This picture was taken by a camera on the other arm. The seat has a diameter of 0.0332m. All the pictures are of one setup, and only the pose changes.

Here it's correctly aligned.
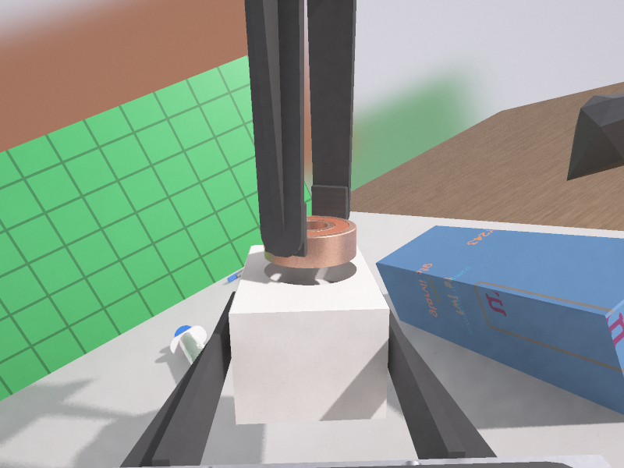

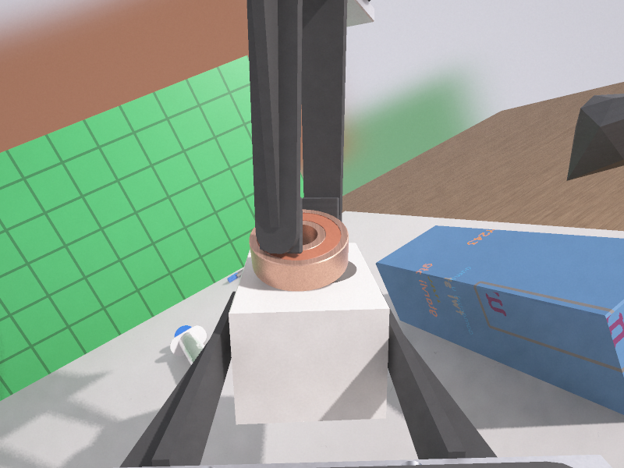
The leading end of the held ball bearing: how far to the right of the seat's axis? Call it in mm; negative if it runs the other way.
-3

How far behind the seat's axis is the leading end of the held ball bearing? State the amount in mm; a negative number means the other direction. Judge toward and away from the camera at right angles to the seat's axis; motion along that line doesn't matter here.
-6

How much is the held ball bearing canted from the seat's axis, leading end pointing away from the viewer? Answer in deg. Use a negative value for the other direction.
20
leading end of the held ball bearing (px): [300, 259]
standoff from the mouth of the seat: 6 mm

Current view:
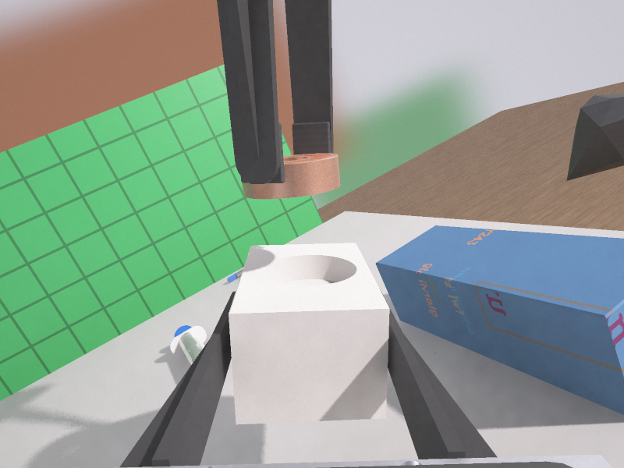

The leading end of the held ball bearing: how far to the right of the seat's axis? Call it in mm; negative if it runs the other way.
-6

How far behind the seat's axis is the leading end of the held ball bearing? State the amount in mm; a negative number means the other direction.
-2

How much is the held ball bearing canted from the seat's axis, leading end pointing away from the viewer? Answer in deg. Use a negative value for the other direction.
0
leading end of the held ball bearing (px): [292, 189]
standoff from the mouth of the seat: 29 mm

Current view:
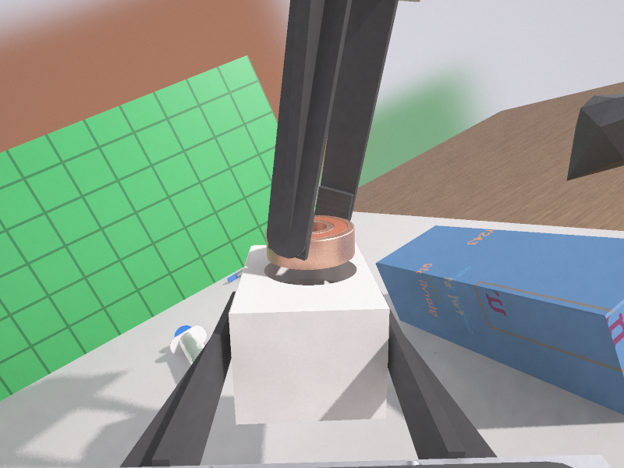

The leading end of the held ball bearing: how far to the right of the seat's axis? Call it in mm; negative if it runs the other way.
0

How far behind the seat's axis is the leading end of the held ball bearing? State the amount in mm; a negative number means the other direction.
7

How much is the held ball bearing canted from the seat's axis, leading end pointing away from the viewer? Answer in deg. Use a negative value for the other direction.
3
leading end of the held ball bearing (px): [310, 253]
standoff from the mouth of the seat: 4 mm

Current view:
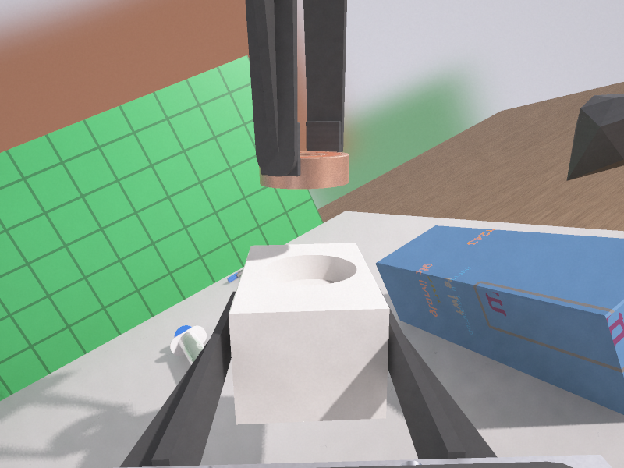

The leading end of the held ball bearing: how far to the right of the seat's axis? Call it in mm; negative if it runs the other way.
-2

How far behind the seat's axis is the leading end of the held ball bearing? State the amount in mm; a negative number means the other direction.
12

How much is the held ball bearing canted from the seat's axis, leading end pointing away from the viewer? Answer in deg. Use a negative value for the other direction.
0
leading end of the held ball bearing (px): [304, 182]
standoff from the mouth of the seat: 29 mm

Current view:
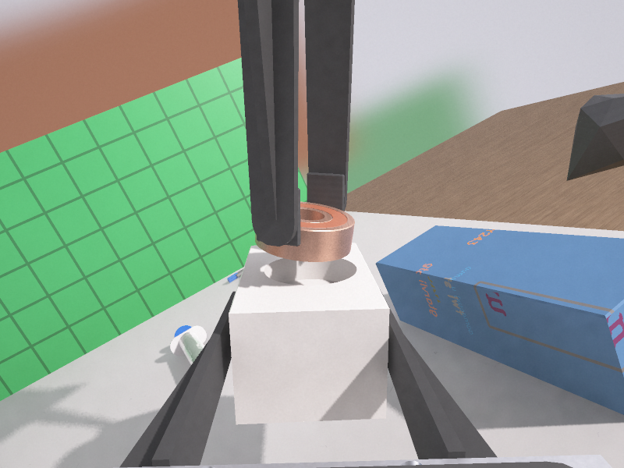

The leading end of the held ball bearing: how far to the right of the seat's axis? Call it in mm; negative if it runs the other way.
-2

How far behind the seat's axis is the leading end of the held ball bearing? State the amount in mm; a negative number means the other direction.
-6

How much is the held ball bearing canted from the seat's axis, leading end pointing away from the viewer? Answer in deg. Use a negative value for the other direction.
5
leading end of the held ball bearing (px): [303, 243]
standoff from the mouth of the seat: 11 mm

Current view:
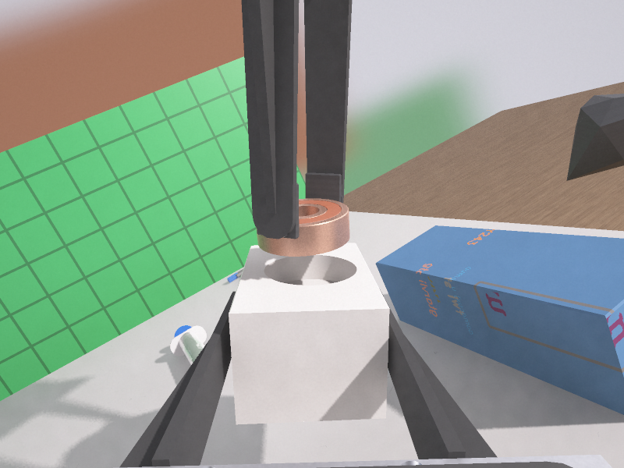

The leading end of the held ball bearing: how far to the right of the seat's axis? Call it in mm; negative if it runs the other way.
-2

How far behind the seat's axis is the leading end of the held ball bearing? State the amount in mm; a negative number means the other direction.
1

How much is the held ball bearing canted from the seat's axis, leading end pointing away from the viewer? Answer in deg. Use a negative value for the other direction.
5
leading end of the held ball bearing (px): [303, 238]
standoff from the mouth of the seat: 11 mm
